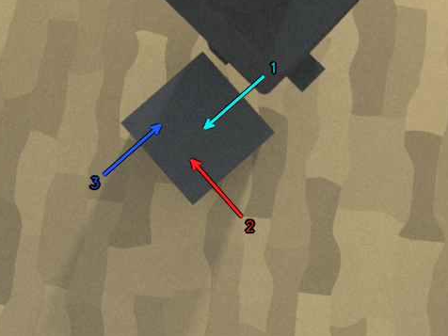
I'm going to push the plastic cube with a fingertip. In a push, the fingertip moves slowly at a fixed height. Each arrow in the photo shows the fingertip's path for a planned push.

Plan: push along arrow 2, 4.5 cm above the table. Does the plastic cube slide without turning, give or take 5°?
No
